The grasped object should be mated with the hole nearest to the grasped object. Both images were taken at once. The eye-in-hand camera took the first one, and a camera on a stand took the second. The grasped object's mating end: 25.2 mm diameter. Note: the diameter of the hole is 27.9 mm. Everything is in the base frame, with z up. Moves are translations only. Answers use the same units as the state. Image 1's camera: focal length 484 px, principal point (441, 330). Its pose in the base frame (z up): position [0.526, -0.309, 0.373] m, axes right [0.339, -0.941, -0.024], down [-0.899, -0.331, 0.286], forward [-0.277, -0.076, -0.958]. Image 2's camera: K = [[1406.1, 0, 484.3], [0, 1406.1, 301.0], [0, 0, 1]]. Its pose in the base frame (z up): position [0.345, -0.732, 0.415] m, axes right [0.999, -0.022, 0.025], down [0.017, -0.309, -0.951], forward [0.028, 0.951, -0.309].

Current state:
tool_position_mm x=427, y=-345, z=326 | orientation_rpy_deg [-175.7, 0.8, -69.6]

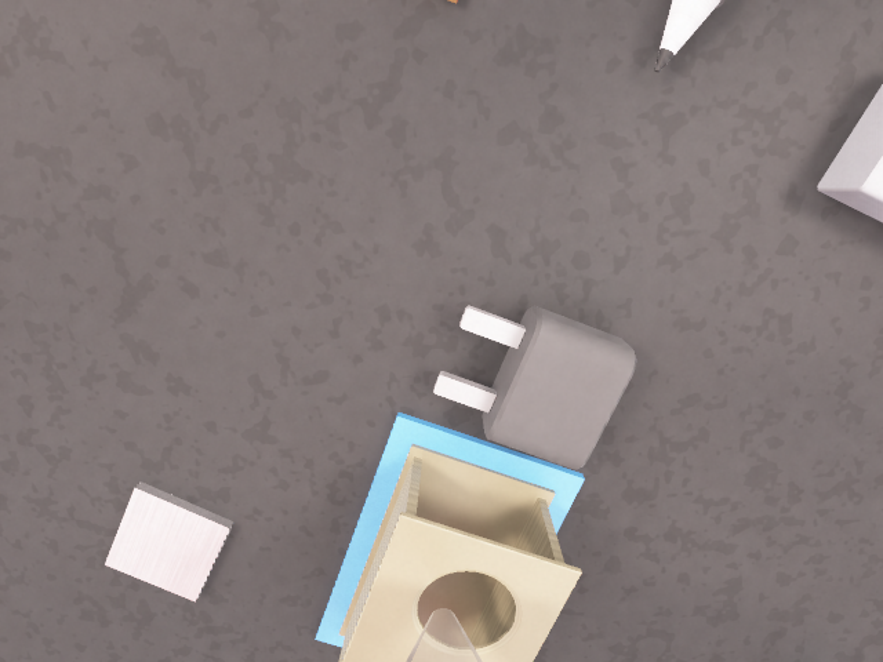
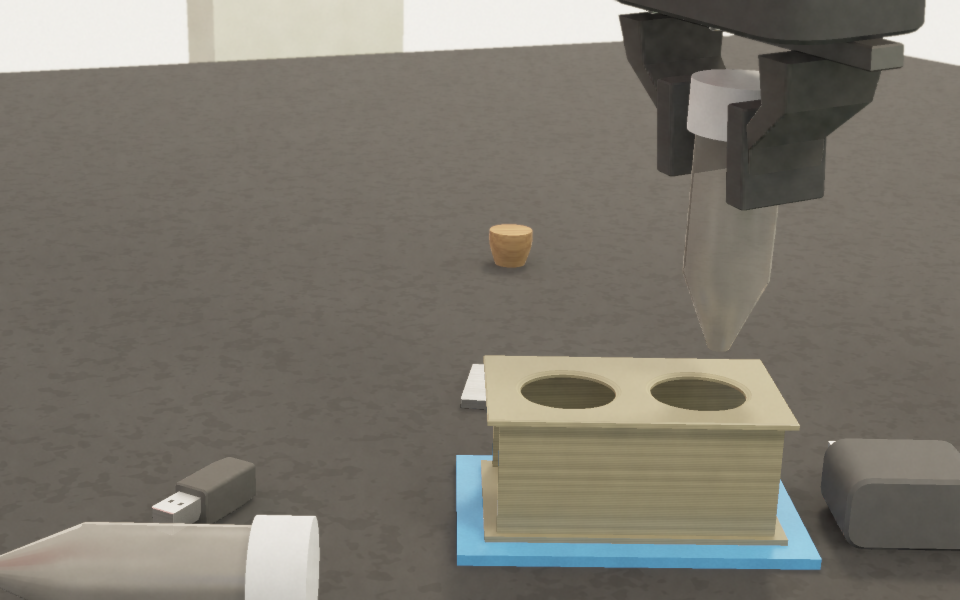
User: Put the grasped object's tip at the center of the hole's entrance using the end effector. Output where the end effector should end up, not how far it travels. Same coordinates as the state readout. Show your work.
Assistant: Now at x=427, y=-345, z=326
Move by x=-7, y=-9, z=-10
x: 427 - 7 = 420
y: -345 - 9 = -354
z: 326 - 10 = 316
Answer: x=420, y=-354, z=316
